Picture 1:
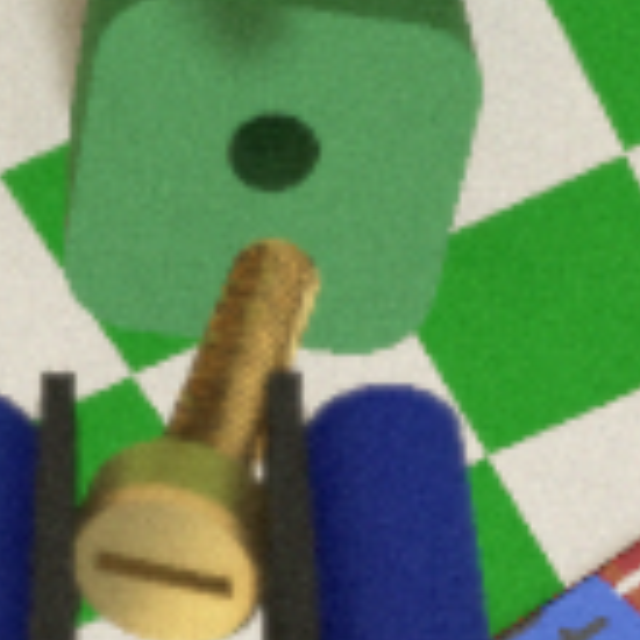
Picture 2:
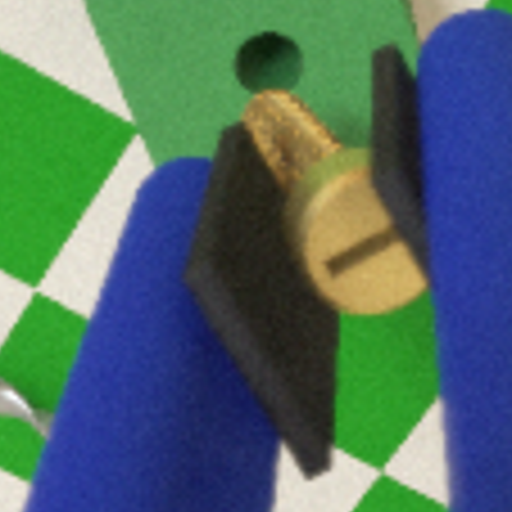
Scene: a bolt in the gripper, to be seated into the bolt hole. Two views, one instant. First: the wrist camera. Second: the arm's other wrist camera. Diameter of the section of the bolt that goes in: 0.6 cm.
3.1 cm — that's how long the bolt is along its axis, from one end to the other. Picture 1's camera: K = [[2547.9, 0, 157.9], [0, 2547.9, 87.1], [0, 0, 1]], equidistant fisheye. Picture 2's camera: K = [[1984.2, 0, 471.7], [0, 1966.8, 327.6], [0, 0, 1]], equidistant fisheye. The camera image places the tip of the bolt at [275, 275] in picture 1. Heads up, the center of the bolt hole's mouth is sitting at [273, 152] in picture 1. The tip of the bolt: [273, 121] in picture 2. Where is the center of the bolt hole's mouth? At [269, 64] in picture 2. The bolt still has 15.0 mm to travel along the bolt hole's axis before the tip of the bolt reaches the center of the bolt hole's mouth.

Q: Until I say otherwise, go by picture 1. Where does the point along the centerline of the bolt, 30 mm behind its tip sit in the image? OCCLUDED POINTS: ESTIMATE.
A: [169, 559]
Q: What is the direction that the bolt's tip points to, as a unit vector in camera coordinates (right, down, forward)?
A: [0.23, -0.46, 0.85]
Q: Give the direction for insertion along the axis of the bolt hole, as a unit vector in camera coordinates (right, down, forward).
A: [-0.01, -0.49, 0.87]
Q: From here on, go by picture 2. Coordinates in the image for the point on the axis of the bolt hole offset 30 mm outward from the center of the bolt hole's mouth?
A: [272, 200]
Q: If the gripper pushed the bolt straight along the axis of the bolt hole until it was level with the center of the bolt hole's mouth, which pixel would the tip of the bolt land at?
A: [272, 59]
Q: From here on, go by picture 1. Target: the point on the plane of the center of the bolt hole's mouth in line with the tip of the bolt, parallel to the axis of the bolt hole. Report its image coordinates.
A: [266, 156]
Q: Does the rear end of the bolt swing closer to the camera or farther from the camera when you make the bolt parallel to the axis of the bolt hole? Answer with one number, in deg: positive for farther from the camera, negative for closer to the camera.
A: 2.5
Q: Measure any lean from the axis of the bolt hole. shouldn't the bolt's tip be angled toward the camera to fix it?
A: yes
